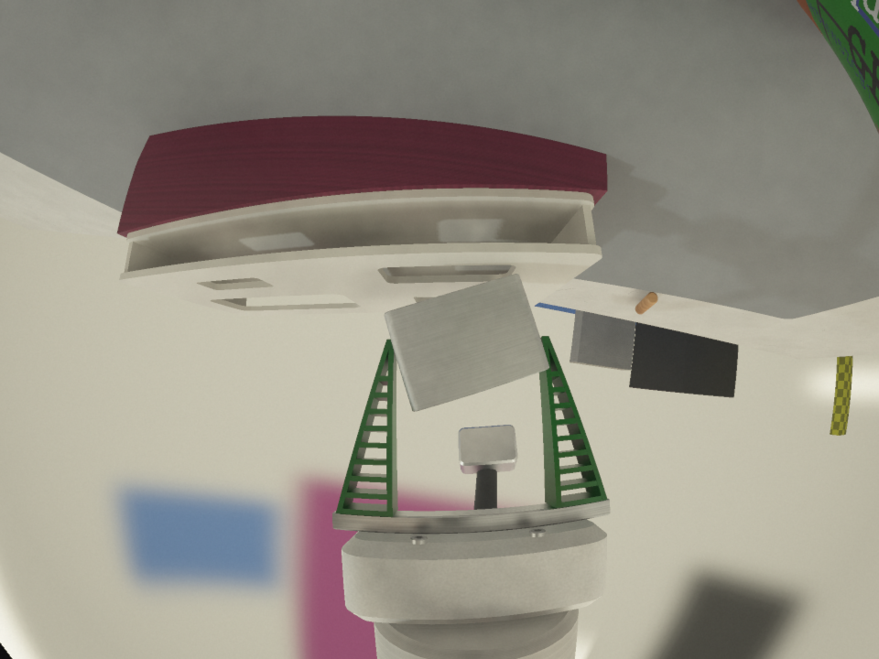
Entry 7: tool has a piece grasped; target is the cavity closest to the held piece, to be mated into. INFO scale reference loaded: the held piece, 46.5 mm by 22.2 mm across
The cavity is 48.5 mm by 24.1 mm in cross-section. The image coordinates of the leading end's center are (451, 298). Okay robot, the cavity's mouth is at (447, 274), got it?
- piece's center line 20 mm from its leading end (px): (468, 353)
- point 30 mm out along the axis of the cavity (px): (448, 356)
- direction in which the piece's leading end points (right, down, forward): [-0.29, -0.95, 0.13]
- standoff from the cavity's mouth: 10.0 mm
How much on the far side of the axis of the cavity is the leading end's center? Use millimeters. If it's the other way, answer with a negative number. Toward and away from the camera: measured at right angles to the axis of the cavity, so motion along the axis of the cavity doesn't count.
-5.5
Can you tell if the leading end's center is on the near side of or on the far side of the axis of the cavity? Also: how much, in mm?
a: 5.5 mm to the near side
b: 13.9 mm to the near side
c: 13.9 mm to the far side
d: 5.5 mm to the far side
a
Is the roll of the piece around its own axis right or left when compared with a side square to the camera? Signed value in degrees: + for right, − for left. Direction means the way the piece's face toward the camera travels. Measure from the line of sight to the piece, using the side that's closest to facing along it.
5
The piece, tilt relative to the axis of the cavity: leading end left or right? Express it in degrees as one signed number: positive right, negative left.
-16
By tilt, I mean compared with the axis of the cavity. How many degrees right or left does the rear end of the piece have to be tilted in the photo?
16° left.
